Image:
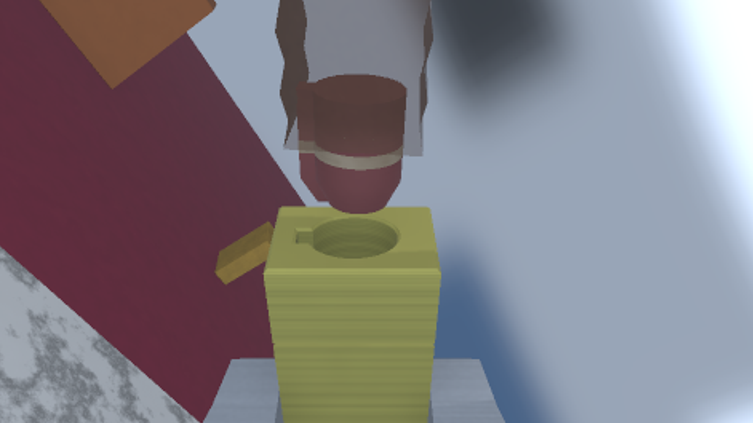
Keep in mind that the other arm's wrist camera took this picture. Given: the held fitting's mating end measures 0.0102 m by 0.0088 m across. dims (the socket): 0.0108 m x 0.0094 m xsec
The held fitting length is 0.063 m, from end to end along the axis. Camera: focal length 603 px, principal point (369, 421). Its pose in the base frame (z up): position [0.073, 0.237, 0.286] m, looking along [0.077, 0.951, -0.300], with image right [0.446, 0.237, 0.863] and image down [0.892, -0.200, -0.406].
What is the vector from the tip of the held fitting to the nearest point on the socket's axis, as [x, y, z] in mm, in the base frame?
[1.0, -1.9, -0.5]
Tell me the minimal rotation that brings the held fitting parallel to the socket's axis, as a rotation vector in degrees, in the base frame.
[0, -2, -1]
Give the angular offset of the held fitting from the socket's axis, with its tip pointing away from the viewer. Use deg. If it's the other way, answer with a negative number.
1
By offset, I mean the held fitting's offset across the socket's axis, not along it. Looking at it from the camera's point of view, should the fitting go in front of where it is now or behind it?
front
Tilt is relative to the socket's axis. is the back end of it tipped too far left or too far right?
right
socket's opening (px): (353, 235)
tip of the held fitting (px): (357, 200)
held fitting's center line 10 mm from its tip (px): (359, 97)
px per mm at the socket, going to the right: 9.4
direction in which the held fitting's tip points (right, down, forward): [-0.03, 0.70, 0.71]
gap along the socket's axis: 2.9 mm
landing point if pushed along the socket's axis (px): (358, 225)
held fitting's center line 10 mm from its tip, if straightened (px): (356, 96)
